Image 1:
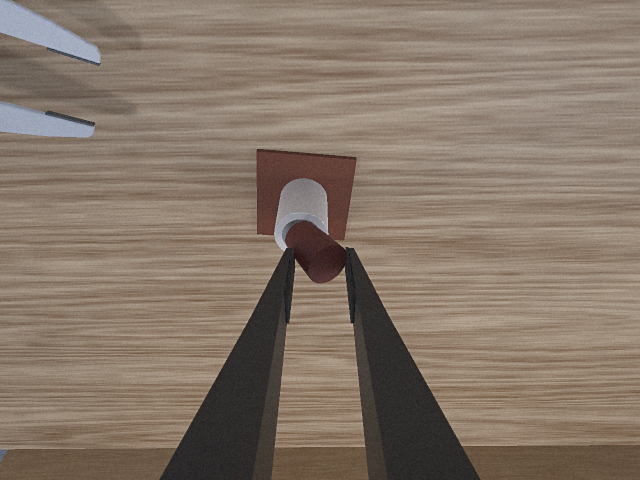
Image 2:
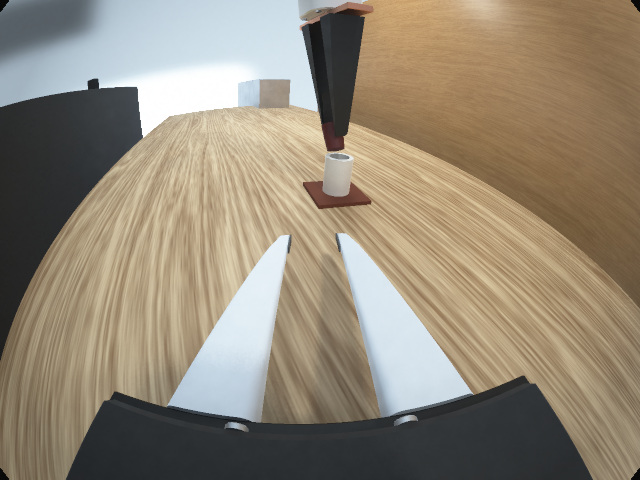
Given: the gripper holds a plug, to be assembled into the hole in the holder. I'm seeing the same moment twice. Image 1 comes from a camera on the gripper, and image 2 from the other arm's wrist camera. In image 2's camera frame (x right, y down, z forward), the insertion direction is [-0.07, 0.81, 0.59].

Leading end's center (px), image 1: (300, 236)
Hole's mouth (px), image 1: (301, 235)
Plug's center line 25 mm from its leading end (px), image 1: (325, 261)
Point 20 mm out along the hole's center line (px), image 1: (299, 258)
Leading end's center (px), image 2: (335, 149)
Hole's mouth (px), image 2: (339, 156)
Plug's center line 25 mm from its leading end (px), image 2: (332, 127)
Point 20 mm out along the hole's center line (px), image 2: (341, 138)
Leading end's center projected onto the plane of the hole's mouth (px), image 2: (335, 156)
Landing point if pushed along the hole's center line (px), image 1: (301, 227)

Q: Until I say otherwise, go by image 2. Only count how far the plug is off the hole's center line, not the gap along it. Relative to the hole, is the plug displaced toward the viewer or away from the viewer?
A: Toward the viewer

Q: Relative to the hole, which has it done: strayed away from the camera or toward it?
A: toward

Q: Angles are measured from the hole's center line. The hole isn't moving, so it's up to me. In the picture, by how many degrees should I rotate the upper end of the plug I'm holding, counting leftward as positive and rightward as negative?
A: -15°

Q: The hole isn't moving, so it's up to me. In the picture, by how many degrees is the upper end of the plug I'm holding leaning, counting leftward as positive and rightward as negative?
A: 15°

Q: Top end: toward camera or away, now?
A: away

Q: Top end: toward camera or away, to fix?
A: toward

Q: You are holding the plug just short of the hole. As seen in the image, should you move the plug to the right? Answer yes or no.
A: Yes

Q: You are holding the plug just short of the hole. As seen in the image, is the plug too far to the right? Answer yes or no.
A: No
